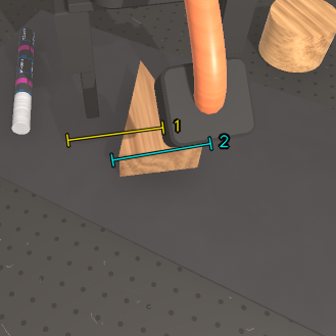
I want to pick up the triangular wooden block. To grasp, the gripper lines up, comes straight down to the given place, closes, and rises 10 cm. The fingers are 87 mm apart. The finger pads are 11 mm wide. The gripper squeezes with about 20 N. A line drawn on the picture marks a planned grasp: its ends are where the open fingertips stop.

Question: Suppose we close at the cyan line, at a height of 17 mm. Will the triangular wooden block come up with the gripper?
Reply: Yes
